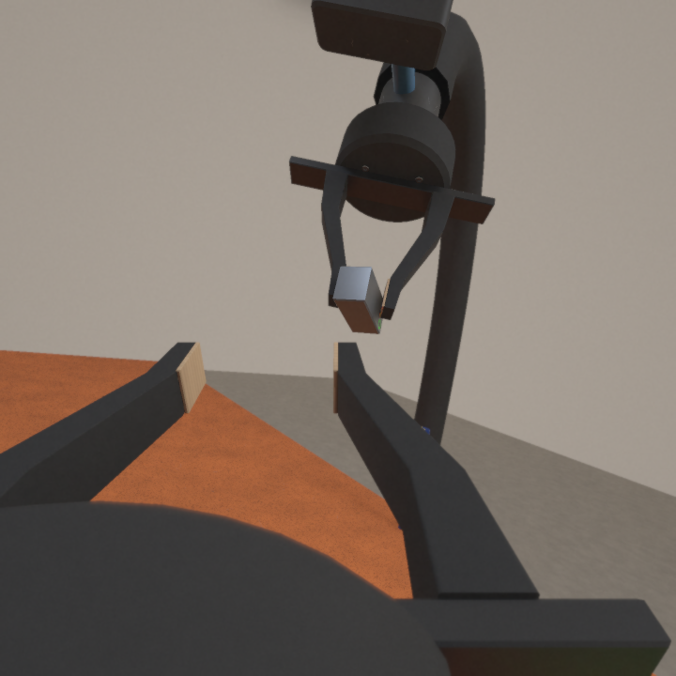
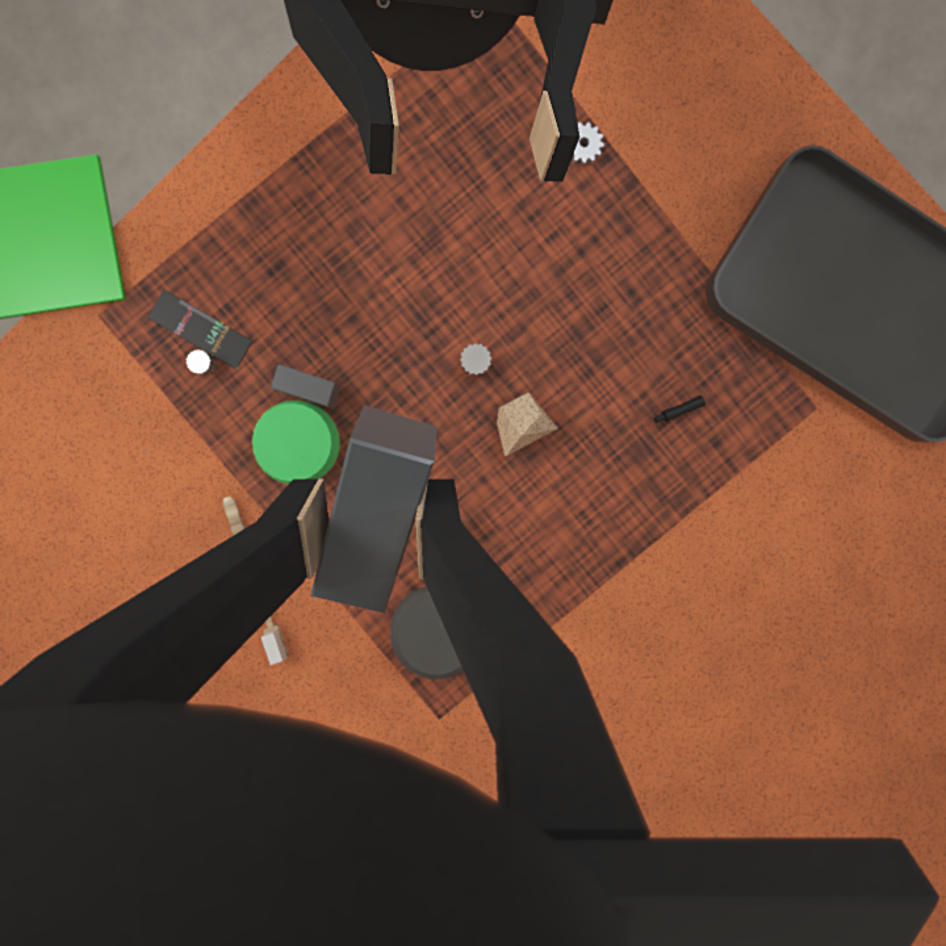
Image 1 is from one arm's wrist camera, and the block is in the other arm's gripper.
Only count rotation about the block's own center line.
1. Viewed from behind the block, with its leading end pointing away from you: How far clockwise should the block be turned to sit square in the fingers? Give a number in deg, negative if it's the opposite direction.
-18
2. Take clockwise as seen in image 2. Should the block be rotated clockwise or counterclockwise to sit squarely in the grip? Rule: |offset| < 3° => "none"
counterclockwise
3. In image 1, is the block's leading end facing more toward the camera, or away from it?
toward
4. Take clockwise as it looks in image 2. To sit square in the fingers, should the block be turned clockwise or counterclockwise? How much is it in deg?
counterclockwise, 18°
